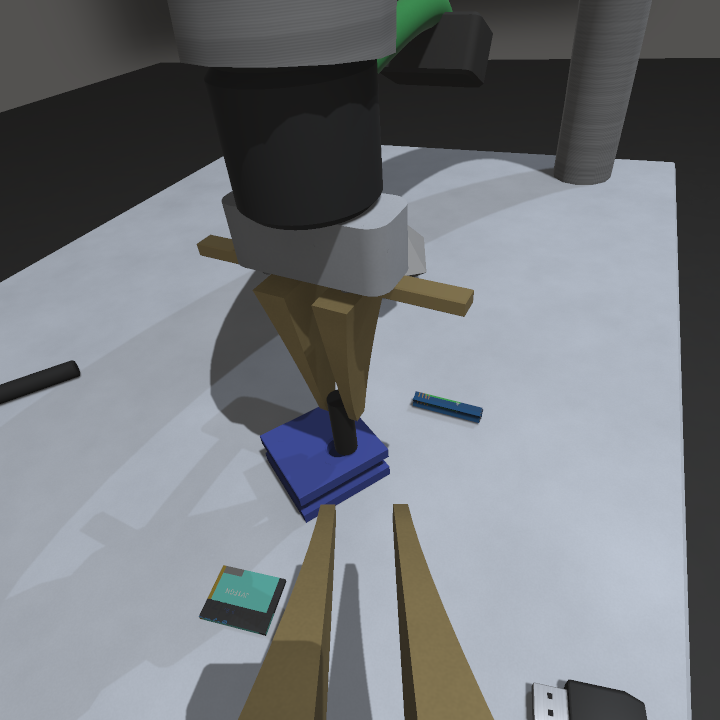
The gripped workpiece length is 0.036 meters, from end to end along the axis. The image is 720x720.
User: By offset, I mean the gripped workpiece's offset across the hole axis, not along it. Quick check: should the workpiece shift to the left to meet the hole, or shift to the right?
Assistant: It should shift to the left.
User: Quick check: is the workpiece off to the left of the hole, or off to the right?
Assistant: It's off to the right.
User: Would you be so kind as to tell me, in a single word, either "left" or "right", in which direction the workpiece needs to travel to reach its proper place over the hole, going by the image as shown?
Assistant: left
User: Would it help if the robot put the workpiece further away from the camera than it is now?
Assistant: Yes
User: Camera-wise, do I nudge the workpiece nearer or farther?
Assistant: farther
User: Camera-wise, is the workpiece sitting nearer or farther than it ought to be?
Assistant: nearer
